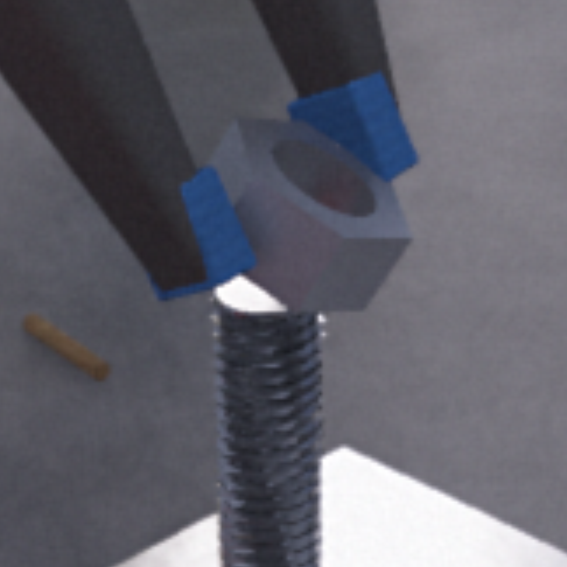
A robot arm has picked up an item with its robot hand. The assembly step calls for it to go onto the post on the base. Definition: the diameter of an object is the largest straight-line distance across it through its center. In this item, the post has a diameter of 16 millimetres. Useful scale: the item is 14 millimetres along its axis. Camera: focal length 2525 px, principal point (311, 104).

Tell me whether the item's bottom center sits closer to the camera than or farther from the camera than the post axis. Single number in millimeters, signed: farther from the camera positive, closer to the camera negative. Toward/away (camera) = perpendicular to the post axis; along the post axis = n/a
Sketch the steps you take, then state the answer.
Bottom at (275, 252), post at (267, 289)
Gap along the axis ≈ 7.4 mm
Pushed straight on, it lands at (276, 300)
Its miss has a component of 10.9 px closer to the camera
Scale that way ≈ 3.11 px/mm
Offset = 10.9 / 3.11 = 3.5 mm
=> -3.5
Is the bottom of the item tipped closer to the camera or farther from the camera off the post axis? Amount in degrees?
farther, 5°
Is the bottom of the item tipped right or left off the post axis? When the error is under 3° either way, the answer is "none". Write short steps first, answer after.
Bottom at (275, 252)
10 mm back along its center line: (311, 197)
If it were straight, that would be at (274, 187)
The difference has a component of 36.3 px right
At about 7.24 px/mm, that's 36.3 / 7.24 = 5.0 mm
Its top leans asin(5.0 / 10) = 30° that way, so its bottom points left
=> left
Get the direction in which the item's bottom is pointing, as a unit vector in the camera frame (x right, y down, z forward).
[-0.50, 0.78, 0.38]
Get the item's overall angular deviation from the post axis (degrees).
30°
